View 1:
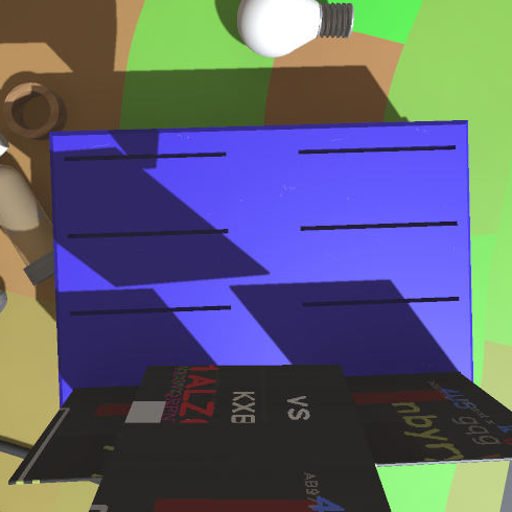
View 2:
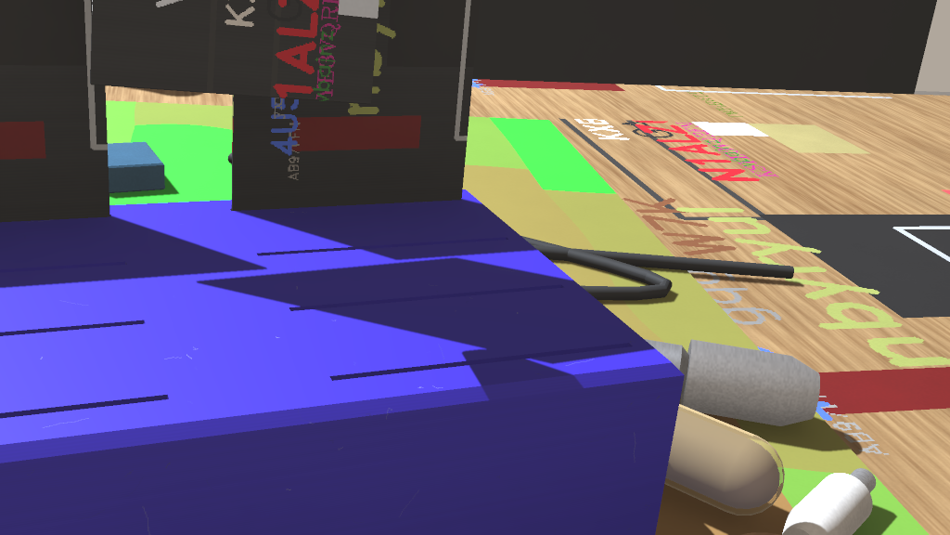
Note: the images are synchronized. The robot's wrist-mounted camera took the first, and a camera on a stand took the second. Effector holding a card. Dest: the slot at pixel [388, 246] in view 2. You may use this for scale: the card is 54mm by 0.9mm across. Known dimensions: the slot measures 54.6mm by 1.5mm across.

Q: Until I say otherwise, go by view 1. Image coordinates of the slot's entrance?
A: [150, 310]
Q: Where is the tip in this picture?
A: [243, 366]
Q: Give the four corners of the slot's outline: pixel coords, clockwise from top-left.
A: [72, 311], [228, 305], [228, 309], [72, 315]
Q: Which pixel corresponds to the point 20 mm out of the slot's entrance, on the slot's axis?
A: [141, 327]
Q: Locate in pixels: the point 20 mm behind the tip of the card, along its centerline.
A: [241, 410]
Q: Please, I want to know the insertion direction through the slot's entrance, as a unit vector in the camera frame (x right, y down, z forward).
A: [-0.03, -0.02, 1.00]
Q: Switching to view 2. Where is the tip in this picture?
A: [237, 95]
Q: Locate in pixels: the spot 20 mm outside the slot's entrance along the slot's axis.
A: [394, 153]
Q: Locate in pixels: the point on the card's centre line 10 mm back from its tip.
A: [240, 42]
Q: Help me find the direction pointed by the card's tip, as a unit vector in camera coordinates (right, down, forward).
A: [-0.10, 0.97, 0.20]
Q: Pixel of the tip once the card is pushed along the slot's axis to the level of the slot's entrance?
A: [236, 238]
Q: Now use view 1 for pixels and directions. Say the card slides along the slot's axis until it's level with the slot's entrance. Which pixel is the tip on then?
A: [238, 334]
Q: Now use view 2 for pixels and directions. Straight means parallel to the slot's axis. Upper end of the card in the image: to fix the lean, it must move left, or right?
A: left
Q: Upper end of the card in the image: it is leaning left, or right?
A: right
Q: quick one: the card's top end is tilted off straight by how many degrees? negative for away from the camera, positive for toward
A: -10°
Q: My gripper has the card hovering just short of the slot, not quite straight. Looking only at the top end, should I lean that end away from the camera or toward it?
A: Toward the camera.
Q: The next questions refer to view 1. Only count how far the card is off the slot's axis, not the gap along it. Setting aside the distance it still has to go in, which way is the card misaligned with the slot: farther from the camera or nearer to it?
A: Farther
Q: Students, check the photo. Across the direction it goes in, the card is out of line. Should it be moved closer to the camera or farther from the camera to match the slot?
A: Closer
